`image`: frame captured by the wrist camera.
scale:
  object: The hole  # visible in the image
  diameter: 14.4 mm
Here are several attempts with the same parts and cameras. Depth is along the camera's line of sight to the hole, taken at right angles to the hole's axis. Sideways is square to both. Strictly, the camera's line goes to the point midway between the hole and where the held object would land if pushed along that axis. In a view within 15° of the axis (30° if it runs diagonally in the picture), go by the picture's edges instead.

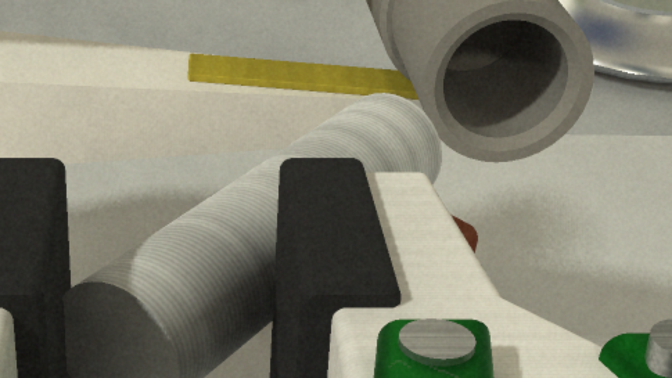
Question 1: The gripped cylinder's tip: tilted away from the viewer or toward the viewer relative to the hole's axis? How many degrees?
19 deg away
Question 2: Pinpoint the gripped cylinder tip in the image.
(388, 149)
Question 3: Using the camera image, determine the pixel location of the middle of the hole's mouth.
(507, 84)
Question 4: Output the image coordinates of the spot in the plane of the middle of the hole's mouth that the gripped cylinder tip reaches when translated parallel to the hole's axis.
(367, 88)

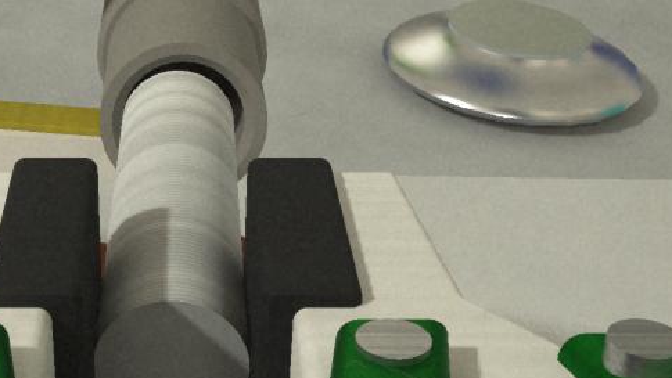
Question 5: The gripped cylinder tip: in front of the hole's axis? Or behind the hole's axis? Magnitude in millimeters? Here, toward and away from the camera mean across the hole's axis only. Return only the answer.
4.3 mm in front
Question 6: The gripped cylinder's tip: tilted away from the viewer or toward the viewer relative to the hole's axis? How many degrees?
1 deg toward
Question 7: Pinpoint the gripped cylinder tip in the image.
(178, 123)
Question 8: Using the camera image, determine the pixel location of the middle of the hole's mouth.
(183, 124)
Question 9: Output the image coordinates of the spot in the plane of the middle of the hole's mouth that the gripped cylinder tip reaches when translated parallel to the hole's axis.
(177, 89)

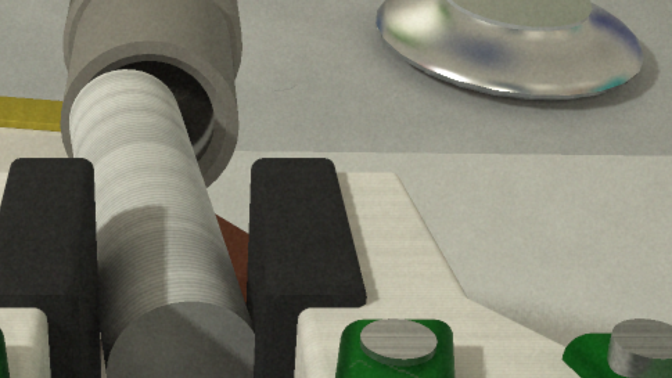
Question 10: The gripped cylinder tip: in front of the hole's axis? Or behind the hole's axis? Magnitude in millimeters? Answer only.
1.4 mm in front
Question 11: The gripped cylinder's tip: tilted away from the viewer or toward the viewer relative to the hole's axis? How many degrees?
1 deg away
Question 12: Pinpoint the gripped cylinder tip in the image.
(124, 122)
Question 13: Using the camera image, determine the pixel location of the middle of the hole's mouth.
(149, 127)
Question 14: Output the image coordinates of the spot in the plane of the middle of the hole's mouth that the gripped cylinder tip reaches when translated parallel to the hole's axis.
(125, 113)

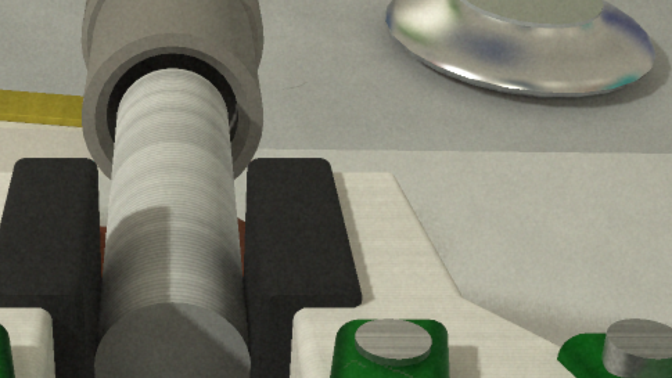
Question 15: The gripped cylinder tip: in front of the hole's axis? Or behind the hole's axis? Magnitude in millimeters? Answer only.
0.0 mm
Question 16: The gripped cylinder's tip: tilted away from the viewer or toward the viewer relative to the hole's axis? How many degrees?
0 deg
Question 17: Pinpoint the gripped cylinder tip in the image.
(172, 121)
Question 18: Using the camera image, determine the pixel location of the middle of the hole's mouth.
(172, 121)
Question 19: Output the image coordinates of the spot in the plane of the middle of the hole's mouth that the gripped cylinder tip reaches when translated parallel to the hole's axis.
(172, 121)

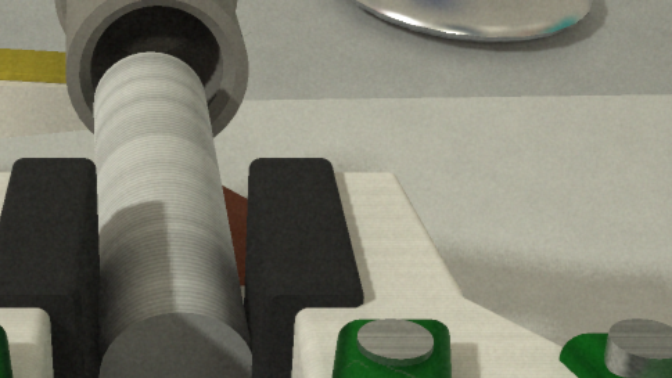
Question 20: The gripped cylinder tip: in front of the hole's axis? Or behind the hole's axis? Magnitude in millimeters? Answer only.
2.5 mm behind
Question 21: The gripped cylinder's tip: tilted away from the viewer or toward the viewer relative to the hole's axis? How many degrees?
1 deg toward
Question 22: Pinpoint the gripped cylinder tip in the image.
(149, 104)
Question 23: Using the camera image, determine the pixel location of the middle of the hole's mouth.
(157, 74)
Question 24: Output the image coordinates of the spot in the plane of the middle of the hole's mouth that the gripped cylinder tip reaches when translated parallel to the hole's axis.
(149, 97)

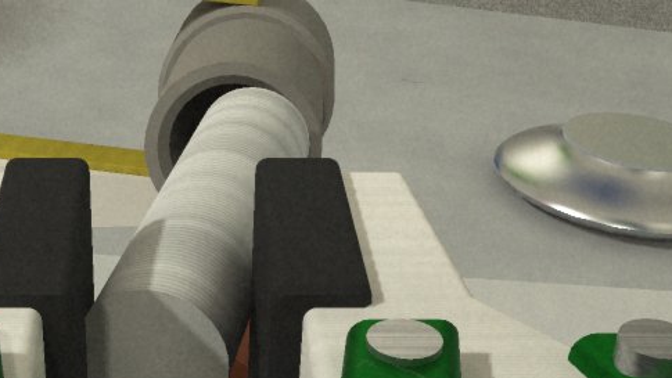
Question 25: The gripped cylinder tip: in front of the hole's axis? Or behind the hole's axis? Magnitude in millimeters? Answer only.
2.3 mm in front
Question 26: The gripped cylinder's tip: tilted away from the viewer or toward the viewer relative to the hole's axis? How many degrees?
6 deg toward
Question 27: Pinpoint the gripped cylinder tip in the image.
(254, 141)
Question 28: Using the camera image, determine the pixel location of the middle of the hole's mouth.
(232, 150)
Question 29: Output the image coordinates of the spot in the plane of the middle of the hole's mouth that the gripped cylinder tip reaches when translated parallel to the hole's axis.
(255, 134)

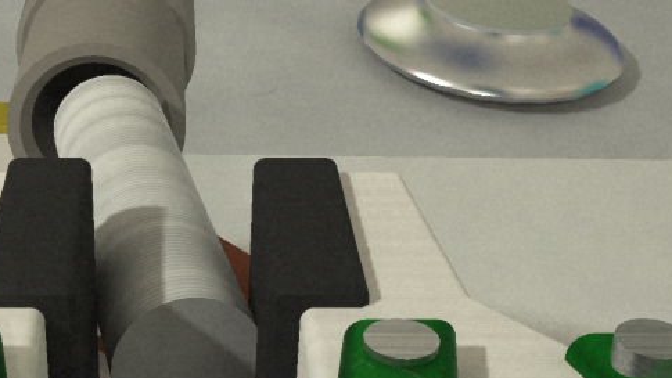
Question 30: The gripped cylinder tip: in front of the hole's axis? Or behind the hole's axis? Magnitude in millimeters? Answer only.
1.2 mm in front
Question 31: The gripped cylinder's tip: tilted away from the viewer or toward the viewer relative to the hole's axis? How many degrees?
2 deg away
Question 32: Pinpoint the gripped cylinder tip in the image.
(109, 128)
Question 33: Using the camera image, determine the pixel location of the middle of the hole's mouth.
(96, 129)
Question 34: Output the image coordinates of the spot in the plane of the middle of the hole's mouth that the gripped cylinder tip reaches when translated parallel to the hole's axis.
(110, 120)

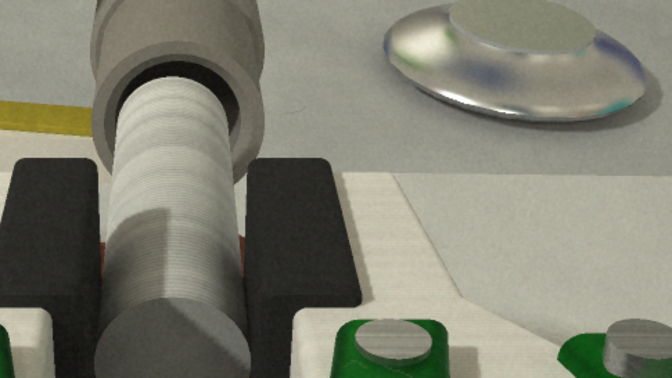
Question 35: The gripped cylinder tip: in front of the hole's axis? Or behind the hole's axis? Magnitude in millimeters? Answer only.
1.9 mm in front
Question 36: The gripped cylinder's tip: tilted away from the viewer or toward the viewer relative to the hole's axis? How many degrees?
0 deg
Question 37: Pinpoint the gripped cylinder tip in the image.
(172, 130)
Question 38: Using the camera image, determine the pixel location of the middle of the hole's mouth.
(178, 125)
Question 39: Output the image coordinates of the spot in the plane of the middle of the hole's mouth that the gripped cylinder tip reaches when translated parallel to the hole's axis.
(172, 109)
